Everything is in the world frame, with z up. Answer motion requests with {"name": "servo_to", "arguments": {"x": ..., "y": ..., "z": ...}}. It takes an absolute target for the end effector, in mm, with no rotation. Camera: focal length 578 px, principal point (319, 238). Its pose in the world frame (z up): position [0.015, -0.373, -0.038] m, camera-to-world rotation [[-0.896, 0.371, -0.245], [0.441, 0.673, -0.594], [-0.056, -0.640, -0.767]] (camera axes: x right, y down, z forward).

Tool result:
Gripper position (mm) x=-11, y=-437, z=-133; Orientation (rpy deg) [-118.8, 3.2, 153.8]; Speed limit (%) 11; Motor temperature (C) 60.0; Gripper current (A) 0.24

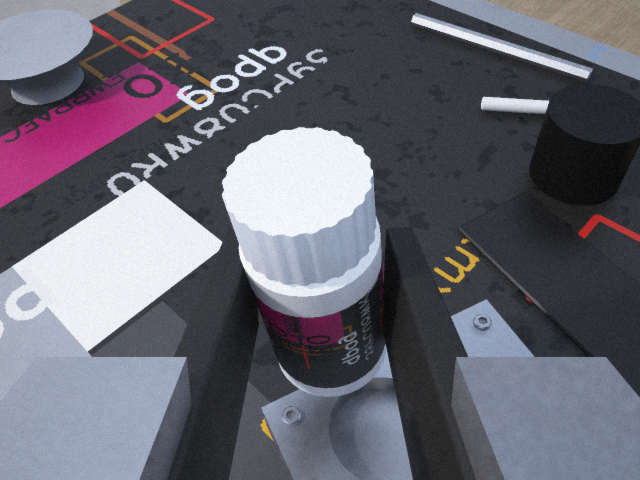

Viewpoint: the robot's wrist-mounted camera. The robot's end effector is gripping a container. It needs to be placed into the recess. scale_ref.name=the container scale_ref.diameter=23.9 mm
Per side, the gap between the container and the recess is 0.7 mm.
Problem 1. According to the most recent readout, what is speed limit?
11%
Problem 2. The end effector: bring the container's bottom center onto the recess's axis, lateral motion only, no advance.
{"name": "servo_to", "arguments": {"x": -16, "y": -422, "z": -133}}
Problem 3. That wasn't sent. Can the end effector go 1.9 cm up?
{"name": "servo_to", "arguments": {"x": -11, "y": -437, "z": -114}}
